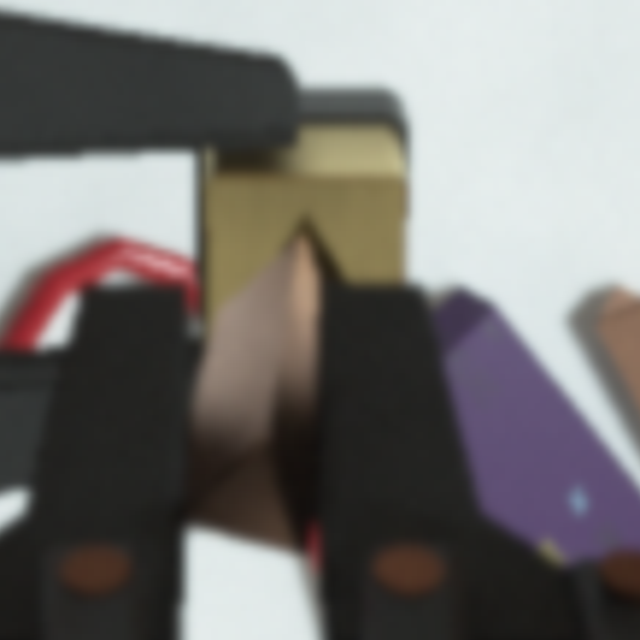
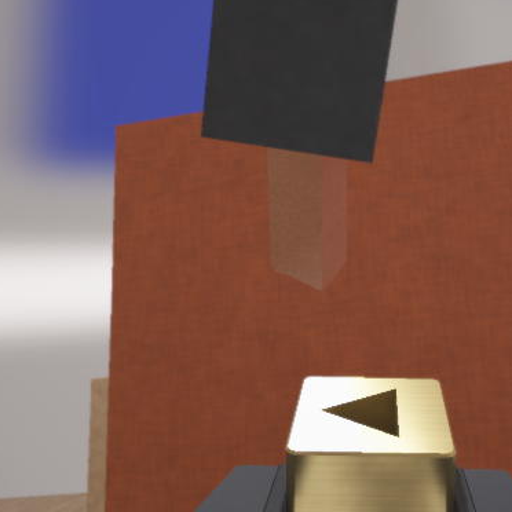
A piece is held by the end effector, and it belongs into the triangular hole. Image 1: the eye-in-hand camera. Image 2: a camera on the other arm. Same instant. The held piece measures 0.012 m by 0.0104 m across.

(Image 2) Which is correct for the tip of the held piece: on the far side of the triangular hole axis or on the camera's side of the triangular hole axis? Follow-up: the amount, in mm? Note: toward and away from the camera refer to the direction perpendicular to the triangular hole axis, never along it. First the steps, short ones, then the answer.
Image 2: leading end at (313, 276), triangular hole at (371, 410)
Image 1: leading end at (285, 293), triangular hole at (305, 282)
Let g be the gap along the axis, d the offset away from image 2's camera, and s the offset to the right in image 2
s ≈ -9.2 mm
In image 2 it looks 18.9 mm out along the axis: 0.86 g + 0.5 d + 0.03 s = 18.9
In image 1 it looks -2.0 mm across the axis (right is positive): 1.0 d - 0.01 s = -2.0
Solving: g = 23.5 mm, d = -2.1 mm
=> 2.1 mm to the camera's side
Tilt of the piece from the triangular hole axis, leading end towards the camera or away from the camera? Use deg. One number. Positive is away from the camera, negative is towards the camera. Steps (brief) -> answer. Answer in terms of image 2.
If it were straight, the piece would be seen about 72° from end-on
It's seen about 67° from end-on
Its back end leans 72 - 67 = 5° towards the camera, so its leading end points away from the camera
=> 5
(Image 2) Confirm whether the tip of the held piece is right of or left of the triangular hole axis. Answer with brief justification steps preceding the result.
Leading end at (313, 276), triangular hole at (371, 410)
Gap along the axis ≈ 23.3 mm
Pushed straight in, it lands at (314, 418)
Its miss has a component of 57.3 px left
Scale that way ≈ 6.25 px/mm
Offset = 57.3 / 6.25 = 9.2 mm
=> Left
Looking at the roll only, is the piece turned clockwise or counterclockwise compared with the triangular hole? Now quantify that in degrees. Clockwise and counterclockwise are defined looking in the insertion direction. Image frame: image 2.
14 degrees clockwise
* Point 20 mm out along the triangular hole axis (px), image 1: (310, 362)
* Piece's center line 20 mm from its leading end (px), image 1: (268, 384)
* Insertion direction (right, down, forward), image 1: [0.00, -0.41, 0.91]
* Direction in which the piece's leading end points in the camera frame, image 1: [0.09, -0.40, 0.91]
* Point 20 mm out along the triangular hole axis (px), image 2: (373, 292)
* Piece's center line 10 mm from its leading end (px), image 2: (312, 213)
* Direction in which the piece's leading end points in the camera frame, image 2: [-0.01, 0.97, 0.23]
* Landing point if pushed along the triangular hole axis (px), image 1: (282, 206)
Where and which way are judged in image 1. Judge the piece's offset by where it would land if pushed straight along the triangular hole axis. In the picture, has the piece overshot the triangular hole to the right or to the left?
It has overshot to the left.
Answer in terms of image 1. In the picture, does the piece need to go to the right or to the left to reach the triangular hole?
It needs to go to the right.
